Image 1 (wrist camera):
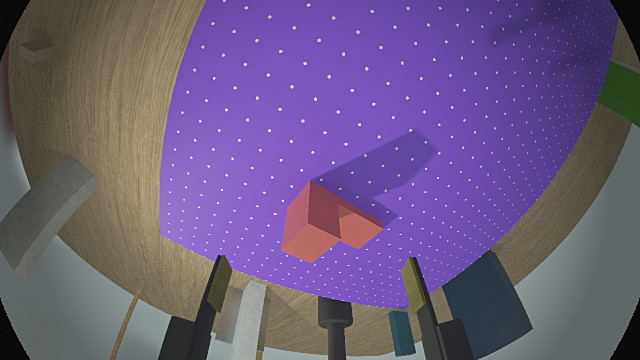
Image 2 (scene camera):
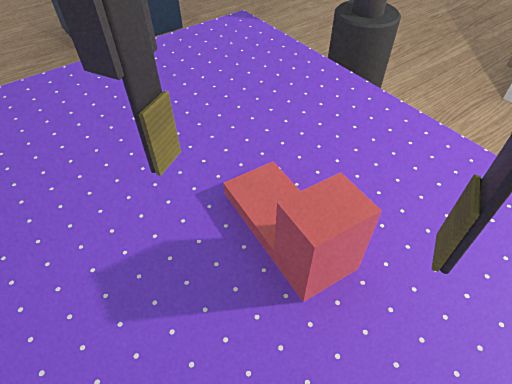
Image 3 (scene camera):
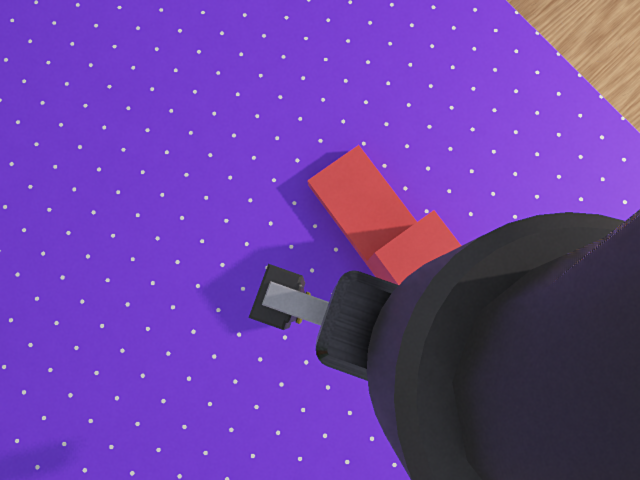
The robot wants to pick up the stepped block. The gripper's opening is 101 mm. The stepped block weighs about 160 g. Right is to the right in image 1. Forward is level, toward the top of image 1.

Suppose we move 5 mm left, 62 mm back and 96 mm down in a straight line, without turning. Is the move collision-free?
Yes.
